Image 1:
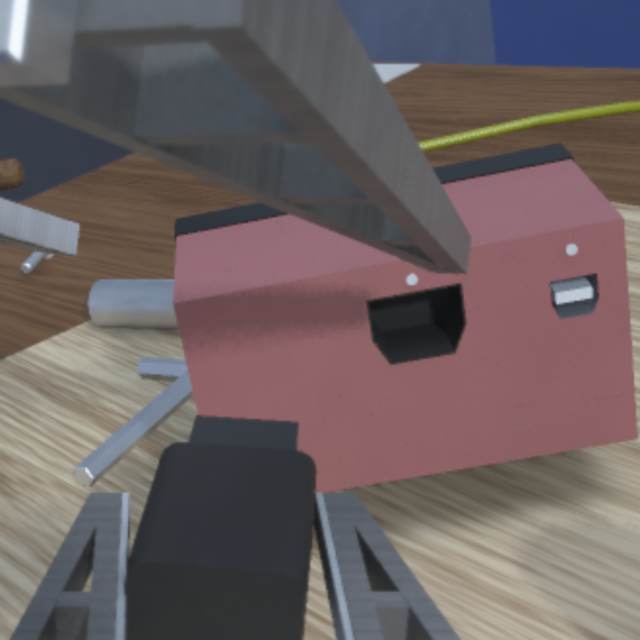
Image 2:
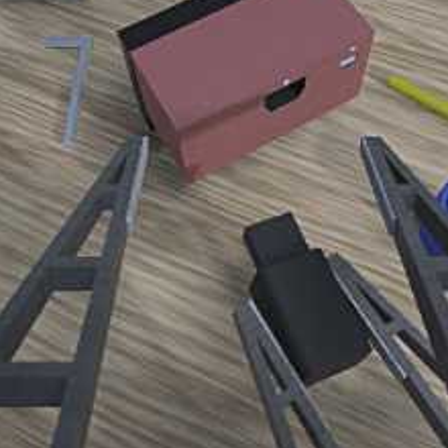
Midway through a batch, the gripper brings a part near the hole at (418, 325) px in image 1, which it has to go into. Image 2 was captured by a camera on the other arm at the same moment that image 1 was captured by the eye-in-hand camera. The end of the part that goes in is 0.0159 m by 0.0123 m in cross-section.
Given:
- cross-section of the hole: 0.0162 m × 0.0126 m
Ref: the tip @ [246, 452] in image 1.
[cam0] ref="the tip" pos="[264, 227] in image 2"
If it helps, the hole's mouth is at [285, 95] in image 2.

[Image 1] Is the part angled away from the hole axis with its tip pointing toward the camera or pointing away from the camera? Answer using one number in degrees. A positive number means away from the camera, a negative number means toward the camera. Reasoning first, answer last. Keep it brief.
Tip at [246, 452]
30 mm back along its center line: [226, 554]
If it were straight, that would be at [252, 556]
The difference has a component of 5.6 px toward the camera
At about 6.26 px/mm, that's 5.6 / 6.26 = 0.9 mm
Its tail end leans asin(0.9 / 30) = 2° that way, so its tip points away from the camera
Answer: +2
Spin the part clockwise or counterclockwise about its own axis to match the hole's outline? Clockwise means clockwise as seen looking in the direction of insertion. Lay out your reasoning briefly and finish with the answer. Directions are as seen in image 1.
Across its tip, its midline runs from [195, 449] to [297, 456]
Matched to the hole, that would run from [196, 458] to [296, 446]
So it's rolled about 12° clockwise
Answer: Counterclockwise
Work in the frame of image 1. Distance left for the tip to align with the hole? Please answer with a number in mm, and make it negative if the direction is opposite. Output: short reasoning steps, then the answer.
Tip at [246, 452], hole at [418, 325]
Gap along the axis ≈ 39.2 mm
Pushed straight in, it lands at [240, 352]
Its miss has a component of 179.6 px left
Scale that way ≈ 5.56 px/mm
Offset = 179.6 / 5.56 = 32.3 mm
Answer: -32.3
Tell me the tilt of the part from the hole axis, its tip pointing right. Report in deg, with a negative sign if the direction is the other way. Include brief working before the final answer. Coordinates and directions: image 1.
Tip at [246, 452]
30 mm back along its center line: [226, 554]
If it were straight, that would be at [252, 556]
The difference has a component of 25.1 px left
At about 7.3 px/mm, that's 25.1 / 7.3 = 3.4 mm
Its tail end leans asin(3.4 / 30) = 7° that way, so its tip points right
Answer: +7
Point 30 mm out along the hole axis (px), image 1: [445, 398]
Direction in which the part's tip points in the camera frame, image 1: [0.15, -0.44, 0.88]
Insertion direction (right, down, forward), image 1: [0.03, -0.45, 0.89]
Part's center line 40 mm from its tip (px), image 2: [322, 347]
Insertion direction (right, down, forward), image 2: [-0.49, -0.74, 0.47]
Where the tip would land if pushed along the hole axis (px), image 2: [206, 134]
